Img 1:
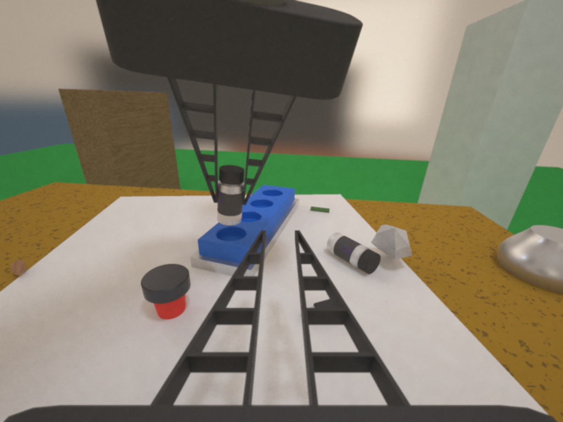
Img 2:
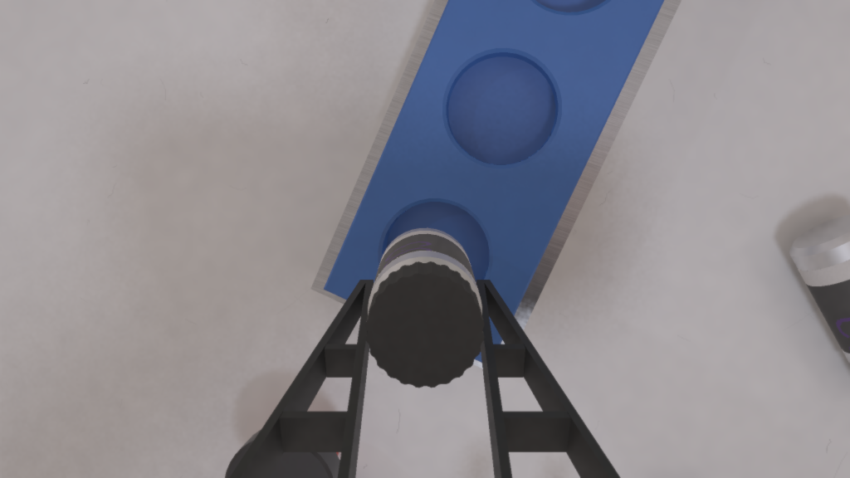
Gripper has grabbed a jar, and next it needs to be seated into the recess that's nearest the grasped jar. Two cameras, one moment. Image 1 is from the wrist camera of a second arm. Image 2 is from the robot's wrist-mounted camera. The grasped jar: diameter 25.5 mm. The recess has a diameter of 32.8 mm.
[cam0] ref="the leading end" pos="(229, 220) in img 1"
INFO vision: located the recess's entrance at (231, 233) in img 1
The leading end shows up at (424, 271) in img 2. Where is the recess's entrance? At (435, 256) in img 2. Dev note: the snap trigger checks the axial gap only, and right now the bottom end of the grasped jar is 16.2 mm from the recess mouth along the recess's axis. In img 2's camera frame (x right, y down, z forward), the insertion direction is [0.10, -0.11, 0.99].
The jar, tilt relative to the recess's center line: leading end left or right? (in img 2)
Left
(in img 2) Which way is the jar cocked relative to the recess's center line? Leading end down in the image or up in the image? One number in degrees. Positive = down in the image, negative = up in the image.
-3
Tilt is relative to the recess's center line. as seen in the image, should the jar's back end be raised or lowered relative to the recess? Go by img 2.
it should be raised.
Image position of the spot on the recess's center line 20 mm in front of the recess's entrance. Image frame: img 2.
(428, 265)
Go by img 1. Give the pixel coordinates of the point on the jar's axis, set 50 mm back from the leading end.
(231, 176)
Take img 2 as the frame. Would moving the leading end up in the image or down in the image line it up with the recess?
Up
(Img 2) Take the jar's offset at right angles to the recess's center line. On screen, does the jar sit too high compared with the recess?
No
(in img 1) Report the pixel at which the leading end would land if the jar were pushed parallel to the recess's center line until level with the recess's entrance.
(230, 234)
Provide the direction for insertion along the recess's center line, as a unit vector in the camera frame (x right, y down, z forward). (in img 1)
[-0.03, 0.91, 0.42]
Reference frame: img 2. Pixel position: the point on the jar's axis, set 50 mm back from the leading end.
(424, 320)
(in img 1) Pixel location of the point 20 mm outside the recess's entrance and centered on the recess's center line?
(230, 216)
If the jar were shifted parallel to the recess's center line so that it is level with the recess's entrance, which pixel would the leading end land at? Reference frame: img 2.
(430, 263)
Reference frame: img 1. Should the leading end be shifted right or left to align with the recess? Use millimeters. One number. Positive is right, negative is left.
1.6
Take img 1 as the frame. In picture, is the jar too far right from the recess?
No
